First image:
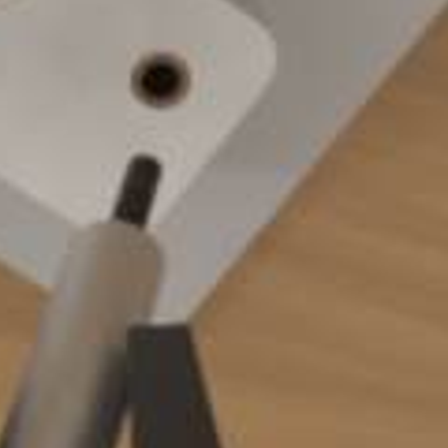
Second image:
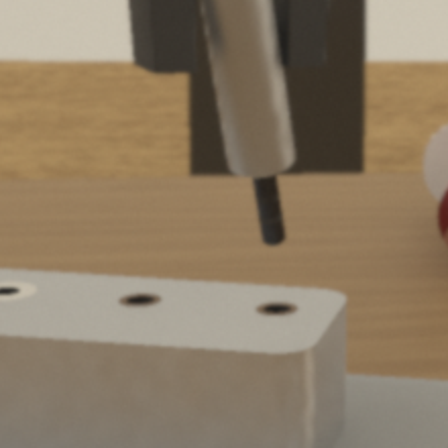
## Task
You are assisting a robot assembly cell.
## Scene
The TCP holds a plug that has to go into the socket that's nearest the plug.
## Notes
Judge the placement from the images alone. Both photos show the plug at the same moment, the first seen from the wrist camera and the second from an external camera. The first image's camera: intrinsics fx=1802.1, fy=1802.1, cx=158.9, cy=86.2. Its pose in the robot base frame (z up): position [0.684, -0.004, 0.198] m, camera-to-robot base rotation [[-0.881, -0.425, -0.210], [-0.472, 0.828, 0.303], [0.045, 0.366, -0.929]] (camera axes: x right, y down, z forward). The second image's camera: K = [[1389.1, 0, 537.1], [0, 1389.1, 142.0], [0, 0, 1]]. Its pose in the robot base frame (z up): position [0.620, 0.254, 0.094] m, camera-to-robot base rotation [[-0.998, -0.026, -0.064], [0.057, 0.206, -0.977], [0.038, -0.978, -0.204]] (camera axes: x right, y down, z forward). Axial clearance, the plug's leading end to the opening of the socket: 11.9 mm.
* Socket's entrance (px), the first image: (160, 80)
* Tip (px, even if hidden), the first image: (146, 165)
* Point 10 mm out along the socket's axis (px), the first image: (165, 117)
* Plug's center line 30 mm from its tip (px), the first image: (77, 383)
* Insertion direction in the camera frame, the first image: [-0.05, -0.37, 0.93]
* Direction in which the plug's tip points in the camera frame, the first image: [0.19, -0.58, 0.79]
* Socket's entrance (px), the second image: (276, 309)
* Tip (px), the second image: (274, 241)
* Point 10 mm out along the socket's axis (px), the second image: (276, 245)
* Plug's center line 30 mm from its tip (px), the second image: (246, 59)
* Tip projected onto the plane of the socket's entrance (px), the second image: (274, 319)
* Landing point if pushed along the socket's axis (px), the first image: (141, 118)
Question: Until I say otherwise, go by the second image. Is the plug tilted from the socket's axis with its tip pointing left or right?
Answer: Right
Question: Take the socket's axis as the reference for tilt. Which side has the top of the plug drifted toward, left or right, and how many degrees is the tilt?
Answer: Left, 7°
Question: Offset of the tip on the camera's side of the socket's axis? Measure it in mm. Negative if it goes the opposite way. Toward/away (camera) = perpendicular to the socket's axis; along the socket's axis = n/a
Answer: 4.6
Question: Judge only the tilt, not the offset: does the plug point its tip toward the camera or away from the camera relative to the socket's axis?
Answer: Away
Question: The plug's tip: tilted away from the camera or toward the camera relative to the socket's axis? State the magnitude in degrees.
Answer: Away, 18°
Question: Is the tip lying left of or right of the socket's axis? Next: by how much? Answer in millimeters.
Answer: Left, 0.3 mm
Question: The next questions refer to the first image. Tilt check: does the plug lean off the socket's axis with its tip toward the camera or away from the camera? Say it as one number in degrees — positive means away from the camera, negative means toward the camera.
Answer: -13
